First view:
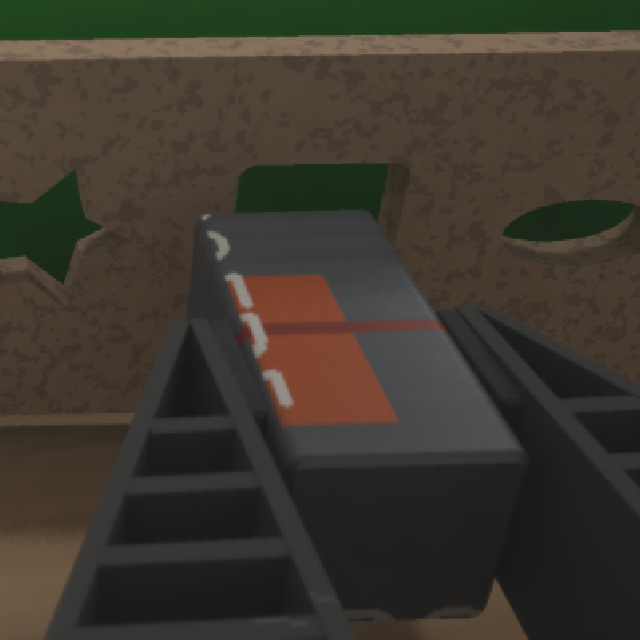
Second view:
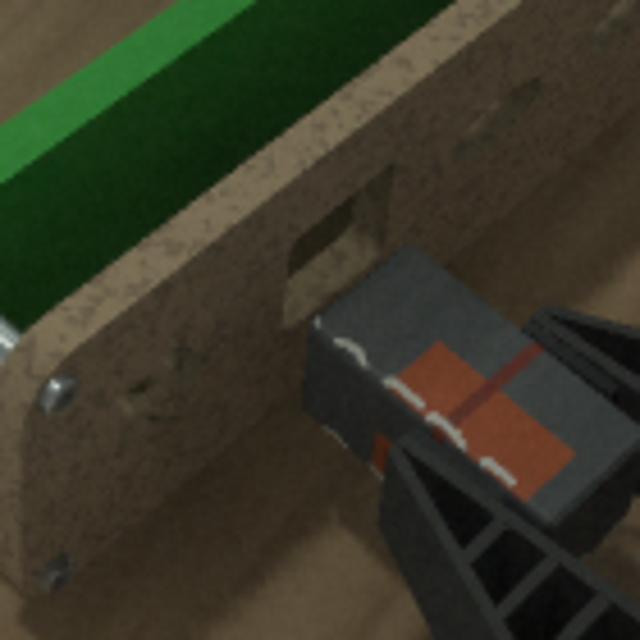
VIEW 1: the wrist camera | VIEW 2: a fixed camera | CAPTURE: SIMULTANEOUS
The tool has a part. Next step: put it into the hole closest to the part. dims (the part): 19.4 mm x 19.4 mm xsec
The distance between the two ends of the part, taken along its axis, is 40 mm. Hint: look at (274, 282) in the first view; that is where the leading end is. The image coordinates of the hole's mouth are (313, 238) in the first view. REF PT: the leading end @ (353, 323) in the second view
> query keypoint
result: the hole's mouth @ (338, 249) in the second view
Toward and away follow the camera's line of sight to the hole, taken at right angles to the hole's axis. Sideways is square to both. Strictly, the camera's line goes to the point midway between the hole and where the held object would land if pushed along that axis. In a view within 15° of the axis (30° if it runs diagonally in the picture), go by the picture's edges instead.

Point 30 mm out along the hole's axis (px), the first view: (406, 395)
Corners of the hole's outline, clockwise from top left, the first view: (240, 165), (412, 162), (381, 305), (222, 308)
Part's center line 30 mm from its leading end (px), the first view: (357, 466)
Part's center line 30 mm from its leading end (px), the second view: (531, 472)
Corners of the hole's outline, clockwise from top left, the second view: (291, 243), (396, 159), (381, 254), (280, 337)
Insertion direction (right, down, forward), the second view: [-0.70, -0.52, 0.50]
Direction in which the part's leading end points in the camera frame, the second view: [-0.69, -0.53, 0.50]
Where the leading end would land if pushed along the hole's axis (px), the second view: (299, 280)
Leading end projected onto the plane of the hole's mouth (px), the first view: (253, 239)
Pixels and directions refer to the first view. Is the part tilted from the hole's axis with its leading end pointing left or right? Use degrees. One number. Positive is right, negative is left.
1
